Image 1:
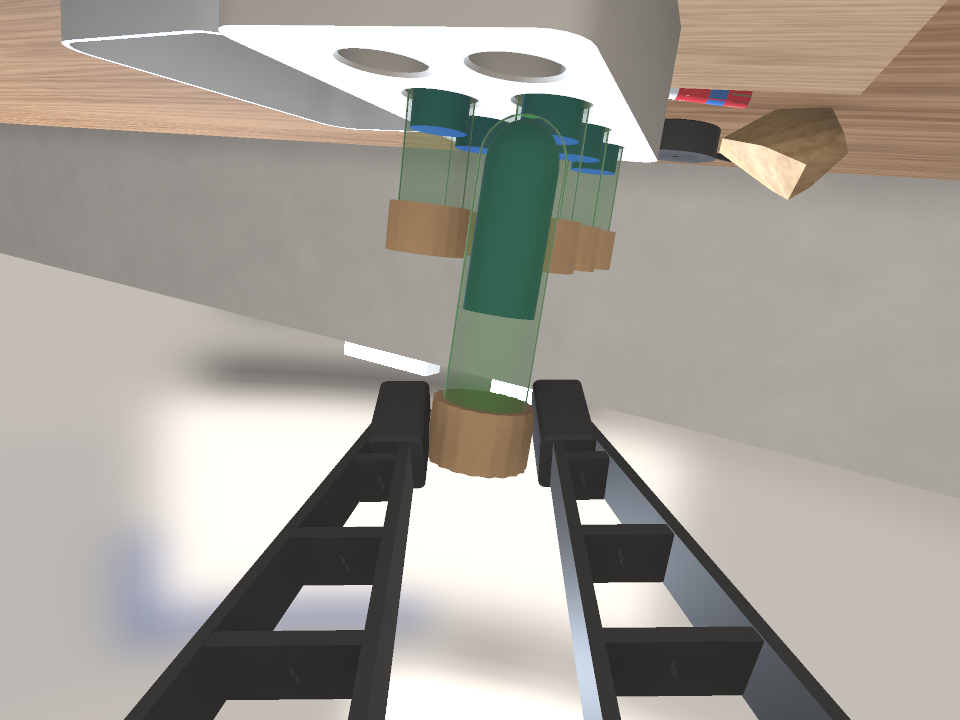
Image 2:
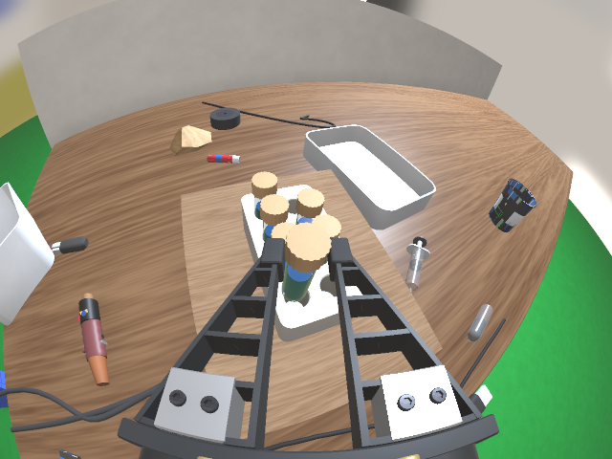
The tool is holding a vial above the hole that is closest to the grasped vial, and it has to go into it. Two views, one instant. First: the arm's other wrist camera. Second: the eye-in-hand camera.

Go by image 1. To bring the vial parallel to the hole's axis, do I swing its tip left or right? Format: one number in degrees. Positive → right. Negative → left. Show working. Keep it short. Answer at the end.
Tip at (529, 115)
50 mm back along its center line: (482, 418)
If it were straight, that would be at (489, 414)
The difference has a component of 7.4 px left
At about 5.74 px/mm, that's 7.4 / 5.74 = 1.3 mm
Its back end leans asin(1.3 / 50) = 1° that way, so its tip points right
So: -1
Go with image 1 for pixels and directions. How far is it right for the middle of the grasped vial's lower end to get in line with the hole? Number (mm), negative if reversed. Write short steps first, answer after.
Tip at (529, 115), hole at (516, 68)
Gap along the axis ≈ 7.0 mm
Pushed straight in, it lands at (536, 68)
Its miss has a component of 19.4 px right
Scale that way ≈ 6.35 px/mm
Offset = 19.4 / 6.35 = 3.1 mm
So: -3.1
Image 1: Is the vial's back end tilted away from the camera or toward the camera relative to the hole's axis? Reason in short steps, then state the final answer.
If it were straight, the vial would be seen about 80° from end-on
It's seen about 76° from end-on
Its back end leans 80 - 76 = 4° toward the camera, so its tip points away from the camera
So: toward
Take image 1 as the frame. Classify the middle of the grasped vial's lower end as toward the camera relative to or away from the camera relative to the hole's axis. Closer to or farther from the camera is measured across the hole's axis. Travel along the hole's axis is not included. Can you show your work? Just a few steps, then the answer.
Image 1: tip at (529, 115), hole at (516, 68)
Image 2: tip at (292, 293), hole at (296, 296)
Let g be the gap along the axis, d the offset away from image 1's camera, and s the offset to the right in image 1
s ≈ 3.1 mm
In image 1 it looks 6.5 mm out along the axis: 0.97 g + 0.24 d = 6.5
In image 2 it looks 1.1 mm out along the axis: 0.41 g + 0.88 d - 0.22 s = 1.1
Solving: g = 7.0 mm, d = -1.2 mm
So: toward
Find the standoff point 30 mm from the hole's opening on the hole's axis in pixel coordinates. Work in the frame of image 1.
(492, 258)
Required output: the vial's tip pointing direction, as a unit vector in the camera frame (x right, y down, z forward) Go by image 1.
[0.15, -0.98, -0.15]
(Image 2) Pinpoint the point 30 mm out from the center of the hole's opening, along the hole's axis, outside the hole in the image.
(302, 272)
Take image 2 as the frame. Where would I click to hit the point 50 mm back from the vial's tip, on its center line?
(306, 250)
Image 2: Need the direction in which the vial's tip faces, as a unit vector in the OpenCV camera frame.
[-0.15, 0.58, 0.80]
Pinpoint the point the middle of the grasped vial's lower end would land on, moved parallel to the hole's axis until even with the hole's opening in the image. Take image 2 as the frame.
(291, 298)
